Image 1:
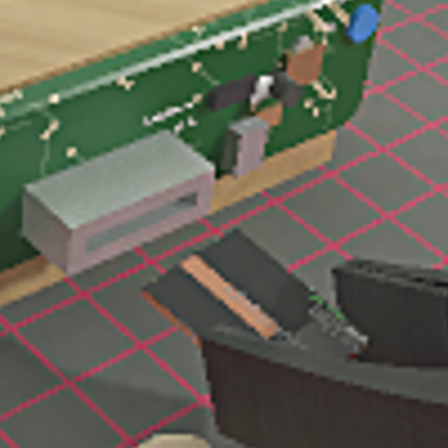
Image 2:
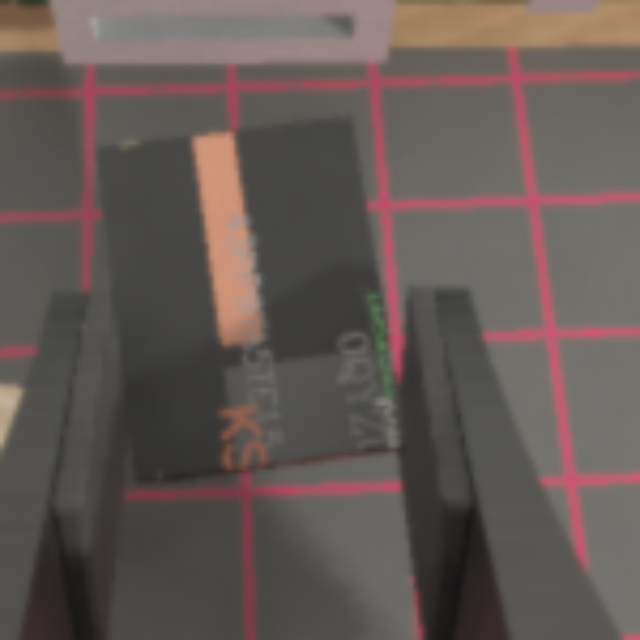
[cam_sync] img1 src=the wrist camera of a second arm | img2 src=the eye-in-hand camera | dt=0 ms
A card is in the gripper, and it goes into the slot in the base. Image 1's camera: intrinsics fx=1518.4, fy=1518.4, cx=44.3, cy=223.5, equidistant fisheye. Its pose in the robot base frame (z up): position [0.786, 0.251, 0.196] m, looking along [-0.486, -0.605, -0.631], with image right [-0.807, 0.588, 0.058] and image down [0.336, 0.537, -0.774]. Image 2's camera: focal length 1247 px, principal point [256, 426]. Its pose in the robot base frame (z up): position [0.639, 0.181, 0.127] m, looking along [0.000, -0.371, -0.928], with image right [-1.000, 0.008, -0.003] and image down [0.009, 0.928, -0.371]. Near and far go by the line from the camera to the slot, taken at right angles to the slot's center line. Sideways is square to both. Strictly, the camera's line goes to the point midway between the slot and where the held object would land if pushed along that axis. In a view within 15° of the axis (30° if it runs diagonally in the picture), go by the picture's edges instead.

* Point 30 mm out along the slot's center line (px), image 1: [256, 318]
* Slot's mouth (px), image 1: [143, 221]
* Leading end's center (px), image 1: [188, 260]
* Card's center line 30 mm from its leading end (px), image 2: [268, 444]
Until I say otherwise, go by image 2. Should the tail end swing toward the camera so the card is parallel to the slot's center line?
Yes
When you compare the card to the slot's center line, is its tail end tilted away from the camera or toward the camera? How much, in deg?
Away, 8 degrees
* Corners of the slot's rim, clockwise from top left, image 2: [90, 16], [356, 14], [353, 38], [95, 41]
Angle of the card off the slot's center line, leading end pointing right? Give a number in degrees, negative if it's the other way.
-8
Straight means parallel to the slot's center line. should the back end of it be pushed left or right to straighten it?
left
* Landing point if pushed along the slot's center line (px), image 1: [143, 221]
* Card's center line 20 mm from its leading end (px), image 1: [273, 332]
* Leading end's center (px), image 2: [223, 135]
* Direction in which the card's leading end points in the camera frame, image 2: [-0.14, -0.96, 0.23]
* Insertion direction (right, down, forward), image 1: [-0.59, -0.54, 0.61]
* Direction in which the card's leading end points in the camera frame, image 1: [-0.67, -0.59, 0.44]
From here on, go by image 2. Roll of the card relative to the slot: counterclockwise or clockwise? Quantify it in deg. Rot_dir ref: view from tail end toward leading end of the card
0 degrees
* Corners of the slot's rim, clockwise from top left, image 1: [86, 238], [198, 189], [196, 205], [85, 254]
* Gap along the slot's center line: 12.5 mm
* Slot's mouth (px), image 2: [224, 27]
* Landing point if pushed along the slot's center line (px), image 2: [224, 27]
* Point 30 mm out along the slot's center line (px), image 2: [223, 302]
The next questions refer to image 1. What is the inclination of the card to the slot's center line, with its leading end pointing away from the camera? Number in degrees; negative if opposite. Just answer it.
-11
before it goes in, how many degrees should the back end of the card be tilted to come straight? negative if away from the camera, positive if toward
+11°
